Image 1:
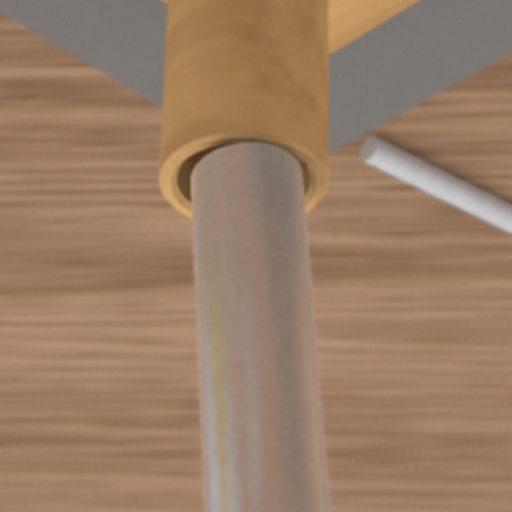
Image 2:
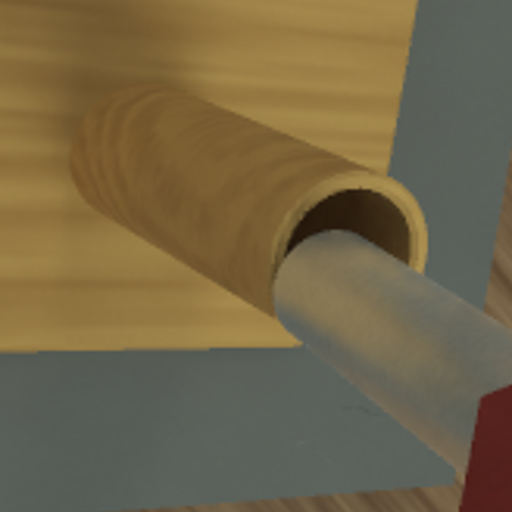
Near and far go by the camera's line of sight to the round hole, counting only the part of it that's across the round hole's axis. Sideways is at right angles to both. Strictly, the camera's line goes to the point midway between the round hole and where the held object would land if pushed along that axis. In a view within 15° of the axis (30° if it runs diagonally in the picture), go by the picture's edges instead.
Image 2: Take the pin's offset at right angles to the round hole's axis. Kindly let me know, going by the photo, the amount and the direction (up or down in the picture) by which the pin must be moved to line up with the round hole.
Up, 3 mm
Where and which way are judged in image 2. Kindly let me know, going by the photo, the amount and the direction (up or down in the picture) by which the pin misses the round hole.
Down, 3 mm
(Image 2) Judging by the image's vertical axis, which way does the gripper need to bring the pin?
Up
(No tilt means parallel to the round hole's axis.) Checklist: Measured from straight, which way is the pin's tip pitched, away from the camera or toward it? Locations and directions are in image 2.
The tip is pitched 5° away from the camera.
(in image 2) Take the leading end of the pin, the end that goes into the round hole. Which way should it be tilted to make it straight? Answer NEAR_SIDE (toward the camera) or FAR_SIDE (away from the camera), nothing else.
NEAR_SIDE
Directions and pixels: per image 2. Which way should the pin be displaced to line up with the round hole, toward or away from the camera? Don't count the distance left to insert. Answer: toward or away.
away
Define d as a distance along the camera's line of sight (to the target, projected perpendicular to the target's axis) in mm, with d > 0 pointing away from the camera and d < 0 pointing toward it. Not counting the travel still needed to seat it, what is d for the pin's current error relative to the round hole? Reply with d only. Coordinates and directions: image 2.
-2
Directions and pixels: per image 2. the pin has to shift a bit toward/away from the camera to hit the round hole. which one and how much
away, 2 mm
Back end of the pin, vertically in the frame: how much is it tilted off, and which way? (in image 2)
3°, down
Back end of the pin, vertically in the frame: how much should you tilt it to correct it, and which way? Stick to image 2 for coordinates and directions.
3°, up
